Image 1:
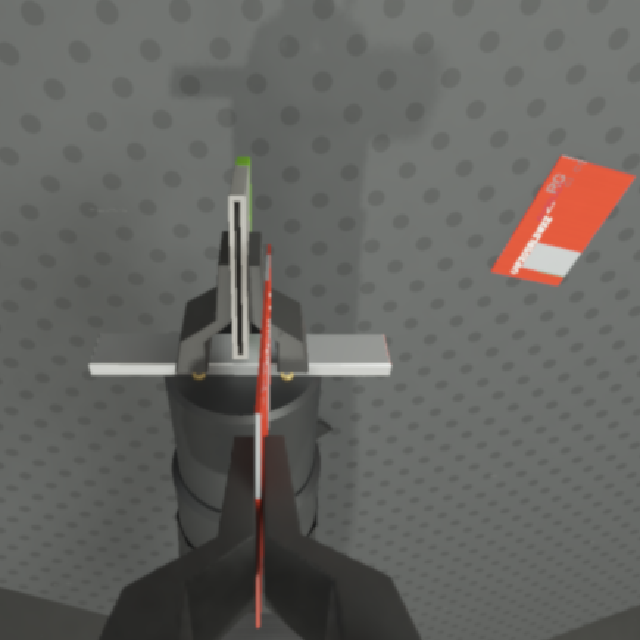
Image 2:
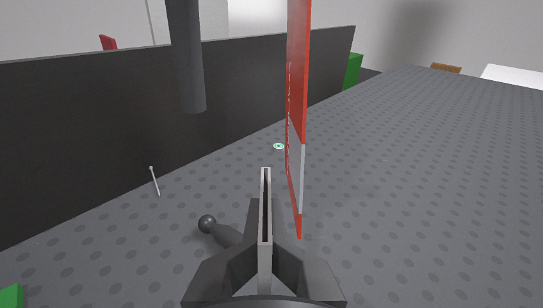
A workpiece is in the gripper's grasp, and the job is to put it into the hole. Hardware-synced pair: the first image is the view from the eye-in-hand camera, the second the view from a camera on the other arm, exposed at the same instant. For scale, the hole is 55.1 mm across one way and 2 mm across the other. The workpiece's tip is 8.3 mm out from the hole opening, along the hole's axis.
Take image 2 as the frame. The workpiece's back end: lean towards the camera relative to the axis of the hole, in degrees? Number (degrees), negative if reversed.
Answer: -3
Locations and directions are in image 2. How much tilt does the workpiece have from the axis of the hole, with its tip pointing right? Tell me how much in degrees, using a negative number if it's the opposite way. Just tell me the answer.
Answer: 1
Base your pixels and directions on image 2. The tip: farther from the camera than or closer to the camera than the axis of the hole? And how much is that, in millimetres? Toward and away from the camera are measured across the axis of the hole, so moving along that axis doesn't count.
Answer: 9.8 mm closer
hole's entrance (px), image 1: (238, 284)
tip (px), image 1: (268, 324)
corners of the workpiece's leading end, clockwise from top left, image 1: (268, 248), (271, 248), (269, 391), (266, 391)
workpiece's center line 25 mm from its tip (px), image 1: (266, 364)
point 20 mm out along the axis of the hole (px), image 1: (235, 314)
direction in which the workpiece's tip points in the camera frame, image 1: [-0.03, -0.46, 0.89]
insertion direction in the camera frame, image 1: [-0.05, -0.51, 0.86]
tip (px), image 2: (290, 193)
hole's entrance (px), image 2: (265, 196)
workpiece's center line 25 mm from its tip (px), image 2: (292, 130)
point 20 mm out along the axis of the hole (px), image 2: (265, 154)
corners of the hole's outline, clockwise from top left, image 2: (263, 168), (267, 168), (268, 241), (262, 241)
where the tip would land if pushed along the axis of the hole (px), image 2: (289, 210)
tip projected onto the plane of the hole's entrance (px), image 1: (268, 312)
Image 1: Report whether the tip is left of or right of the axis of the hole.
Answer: right
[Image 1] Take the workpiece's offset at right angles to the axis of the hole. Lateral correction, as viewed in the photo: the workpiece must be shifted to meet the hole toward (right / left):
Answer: Left
